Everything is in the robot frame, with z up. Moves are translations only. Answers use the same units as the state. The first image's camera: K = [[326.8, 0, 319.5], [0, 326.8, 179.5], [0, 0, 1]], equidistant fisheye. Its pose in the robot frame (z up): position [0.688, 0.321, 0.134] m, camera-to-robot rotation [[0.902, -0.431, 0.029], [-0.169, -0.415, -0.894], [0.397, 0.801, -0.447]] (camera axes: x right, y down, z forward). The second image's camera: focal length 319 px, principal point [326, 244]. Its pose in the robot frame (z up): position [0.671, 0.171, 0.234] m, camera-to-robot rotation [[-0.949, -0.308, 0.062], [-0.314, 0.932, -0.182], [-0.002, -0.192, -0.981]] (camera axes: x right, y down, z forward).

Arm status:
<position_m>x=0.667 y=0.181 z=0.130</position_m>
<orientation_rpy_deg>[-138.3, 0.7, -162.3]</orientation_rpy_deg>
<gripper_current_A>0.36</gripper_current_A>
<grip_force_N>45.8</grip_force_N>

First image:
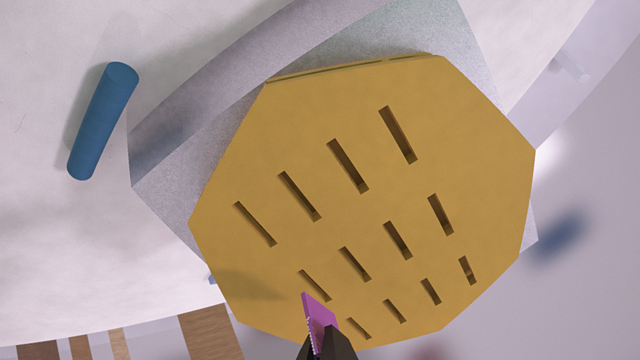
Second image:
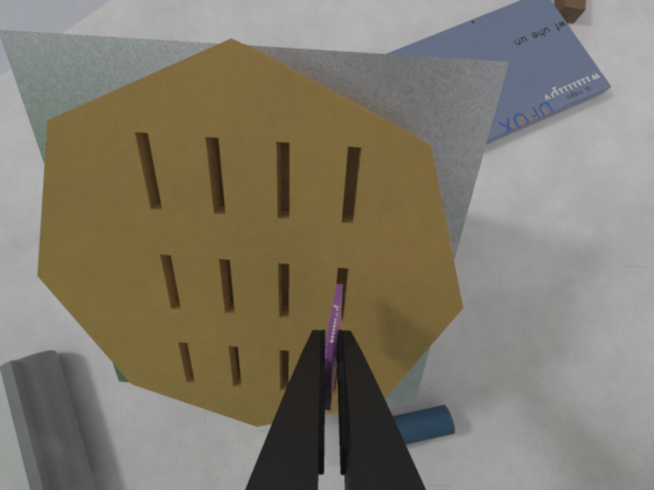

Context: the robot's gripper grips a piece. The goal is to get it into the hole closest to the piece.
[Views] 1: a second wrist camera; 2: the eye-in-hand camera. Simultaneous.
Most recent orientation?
[-138.3, 0.7, -162.3]
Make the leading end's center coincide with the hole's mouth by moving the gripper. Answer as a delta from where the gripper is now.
x=0.001 y=-0.006 z=-0.009
